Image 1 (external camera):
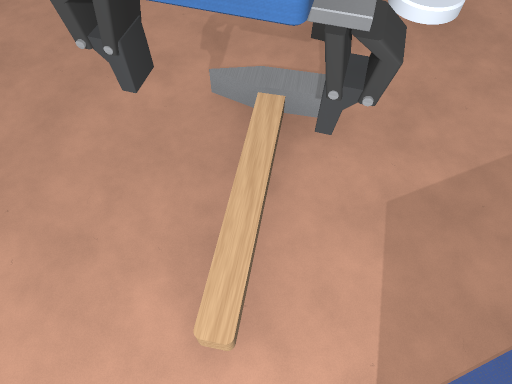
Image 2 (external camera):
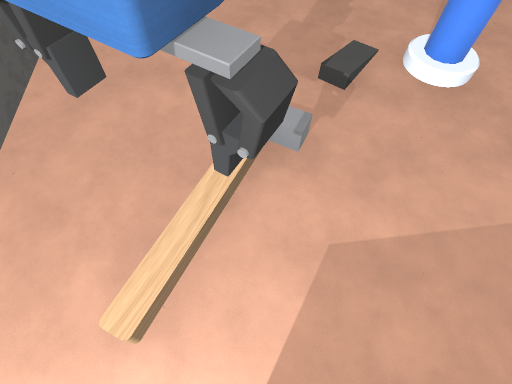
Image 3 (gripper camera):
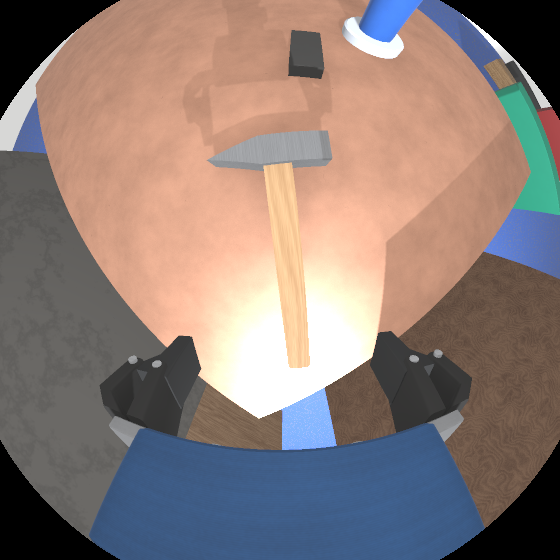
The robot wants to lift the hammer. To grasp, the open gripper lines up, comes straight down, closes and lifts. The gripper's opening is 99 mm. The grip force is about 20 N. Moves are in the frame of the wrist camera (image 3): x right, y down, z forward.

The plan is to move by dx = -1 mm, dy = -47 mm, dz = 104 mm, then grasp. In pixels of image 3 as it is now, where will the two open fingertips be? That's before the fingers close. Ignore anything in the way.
(234, 274) and (329, 272)

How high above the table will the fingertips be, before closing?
14 mm

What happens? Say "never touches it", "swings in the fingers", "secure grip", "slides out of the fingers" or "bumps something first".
swings in the fingers
